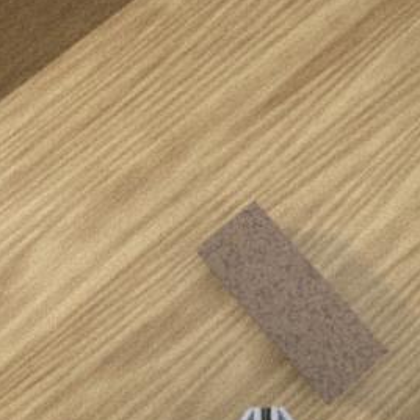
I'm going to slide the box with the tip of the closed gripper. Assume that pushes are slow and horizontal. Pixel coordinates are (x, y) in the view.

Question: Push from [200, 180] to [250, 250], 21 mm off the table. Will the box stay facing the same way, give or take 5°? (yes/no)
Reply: yes

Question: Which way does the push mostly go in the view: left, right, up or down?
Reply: down
